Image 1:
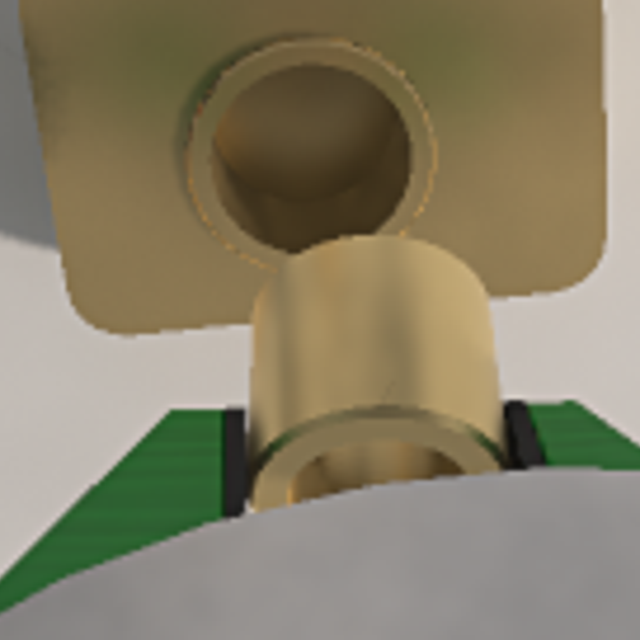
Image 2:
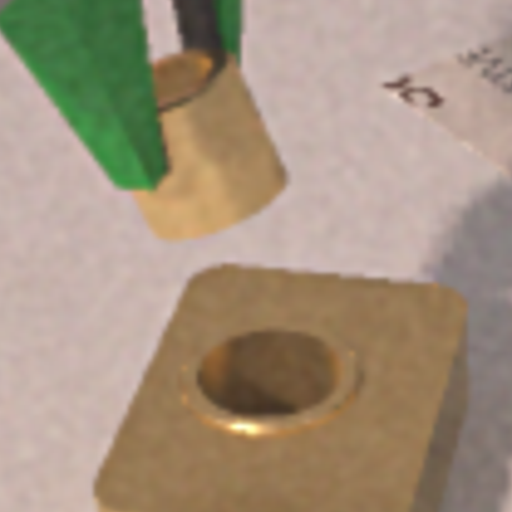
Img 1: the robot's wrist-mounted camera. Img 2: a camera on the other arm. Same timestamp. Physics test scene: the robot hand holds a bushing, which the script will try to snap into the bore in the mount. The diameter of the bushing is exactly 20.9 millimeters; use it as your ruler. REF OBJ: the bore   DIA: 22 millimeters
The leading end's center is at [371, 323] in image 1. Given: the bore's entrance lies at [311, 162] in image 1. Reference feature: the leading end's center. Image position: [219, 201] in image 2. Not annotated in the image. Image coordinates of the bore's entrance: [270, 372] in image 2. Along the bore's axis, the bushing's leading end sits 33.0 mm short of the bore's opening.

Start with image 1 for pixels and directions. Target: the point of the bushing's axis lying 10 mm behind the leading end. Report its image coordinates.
[375, 410]
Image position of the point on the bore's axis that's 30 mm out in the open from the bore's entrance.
[330, 274]
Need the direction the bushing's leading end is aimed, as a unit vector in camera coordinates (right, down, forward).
[0.04, -0.72, 0.69]
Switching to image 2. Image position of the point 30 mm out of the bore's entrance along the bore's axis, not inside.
[252, 209]
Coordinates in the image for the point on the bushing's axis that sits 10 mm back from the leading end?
[189, 139]
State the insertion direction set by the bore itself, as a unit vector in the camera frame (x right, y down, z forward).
[-0.06, 0.73, 0.68]
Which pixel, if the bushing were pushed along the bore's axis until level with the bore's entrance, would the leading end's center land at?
[241, 382]
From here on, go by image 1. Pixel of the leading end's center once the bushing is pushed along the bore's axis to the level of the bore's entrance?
[343, 190]
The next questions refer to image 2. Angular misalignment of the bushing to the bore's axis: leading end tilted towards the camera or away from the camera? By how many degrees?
11° towards
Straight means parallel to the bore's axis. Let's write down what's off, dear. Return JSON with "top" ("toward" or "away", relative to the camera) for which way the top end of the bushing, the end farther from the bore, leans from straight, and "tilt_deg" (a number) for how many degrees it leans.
{"top": "away", "tilt_deg": 11}
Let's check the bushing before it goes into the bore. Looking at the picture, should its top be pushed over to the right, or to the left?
Right
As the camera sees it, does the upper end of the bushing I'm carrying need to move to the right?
Yes
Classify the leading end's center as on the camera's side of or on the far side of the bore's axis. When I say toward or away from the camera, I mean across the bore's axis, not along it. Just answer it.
camera's side
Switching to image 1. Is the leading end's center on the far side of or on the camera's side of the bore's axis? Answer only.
far side
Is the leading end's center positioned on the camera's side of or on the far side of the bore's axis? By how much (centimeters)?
0.40 cm to the far side
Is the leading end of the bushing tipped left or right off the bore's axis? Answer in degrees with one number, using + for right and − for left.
6
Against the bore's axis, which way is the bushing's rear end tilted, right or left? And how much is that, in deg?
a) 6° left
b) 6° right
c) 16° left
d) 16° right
a
